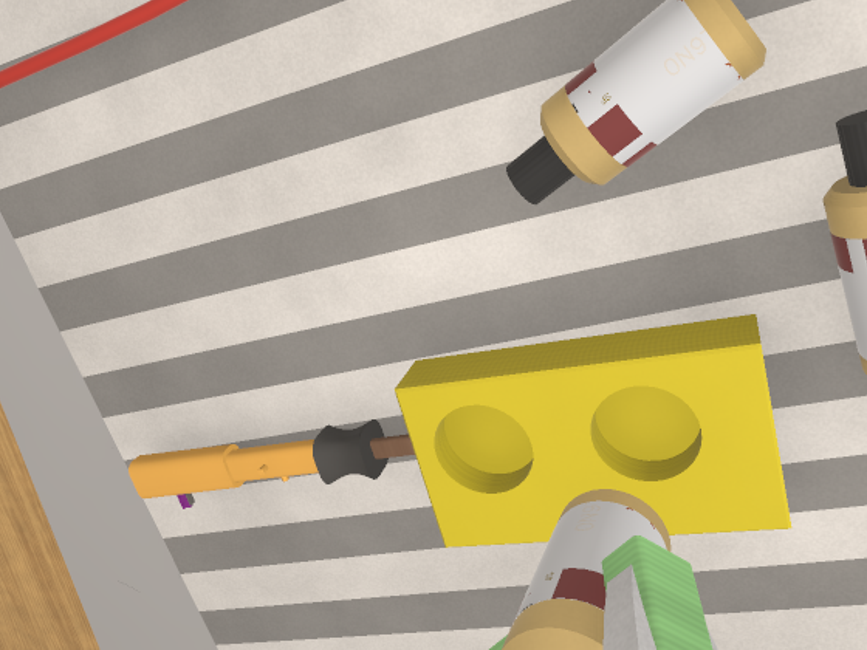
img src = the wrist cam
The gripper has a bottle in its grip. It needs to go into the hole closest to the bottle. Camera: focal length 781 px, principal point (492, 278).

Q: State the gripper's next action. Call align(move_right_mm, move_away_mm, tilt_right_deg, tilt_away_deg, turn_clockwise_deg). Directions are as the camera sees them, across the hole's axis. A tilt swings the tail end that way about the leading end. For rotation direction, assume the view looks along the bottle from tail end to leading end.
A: align(3.3, -1.9, 5, 5, 0)
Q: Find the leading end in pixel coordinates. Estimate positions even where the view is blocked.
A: (614, 534)
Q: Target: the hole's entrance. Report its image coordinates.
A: (645, 434)
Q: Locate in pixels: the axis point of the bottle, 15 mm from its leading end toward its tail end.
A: (599, 584)
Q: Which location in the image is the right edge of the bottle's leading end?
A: (660, 545)
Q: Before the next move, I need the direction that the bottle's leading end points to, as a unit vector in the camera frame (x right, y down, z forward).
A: [0.32, -0.26, 0.91]
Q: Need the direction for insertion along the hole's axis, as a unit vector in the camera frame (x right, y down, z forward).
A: [0.24, -0.35, 0.91]
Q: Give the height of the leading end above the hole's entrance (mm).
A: 32.4
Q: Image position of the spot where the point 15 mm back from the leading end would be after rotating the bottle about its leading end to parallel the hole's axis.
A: (606, 592)
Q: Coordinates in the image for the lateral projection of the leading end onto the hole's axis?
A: (634, 529)
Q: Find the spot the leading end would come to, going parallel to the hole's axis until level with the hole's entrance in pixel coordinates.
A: (629, 439)
